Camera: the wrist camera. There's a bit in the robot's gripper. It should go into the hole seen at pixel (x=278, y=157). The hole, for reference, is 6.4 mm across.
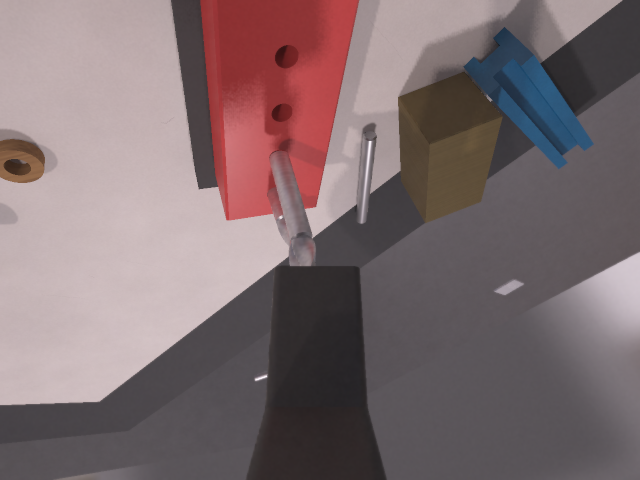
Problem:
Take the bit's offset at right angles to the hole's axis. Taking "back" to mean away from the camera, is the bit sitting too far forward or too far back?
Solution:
too far forward
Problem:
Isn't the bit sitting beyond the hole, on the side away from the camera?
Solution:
No
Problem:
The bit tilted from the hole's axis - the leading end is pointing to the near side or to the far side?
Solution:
near side
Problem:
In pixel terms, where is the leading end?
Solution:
[278, 156]
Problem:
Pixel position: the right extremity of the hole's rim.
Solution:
[287, 153]
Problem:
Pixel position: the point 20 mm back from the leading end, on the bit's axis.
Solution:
[293, 210]
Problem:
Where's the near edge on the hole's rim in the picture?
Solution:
[276, 150]
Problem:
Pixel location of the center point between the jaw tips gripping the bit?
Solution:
[317, 286]
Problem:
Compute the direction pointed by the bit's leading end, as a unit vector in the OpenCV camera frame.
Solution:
[-0.26, -0.85, 0.46]
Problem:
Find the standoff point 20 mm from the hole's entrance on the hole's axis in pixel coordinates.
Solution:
[295, 203]
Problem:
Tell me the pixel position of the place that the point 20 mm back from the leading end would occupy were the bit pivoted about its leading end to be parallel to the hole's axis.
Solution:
[297, 205]
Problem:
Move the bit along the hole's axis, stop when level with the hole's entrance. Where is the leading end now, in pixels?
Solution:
[273, 141]
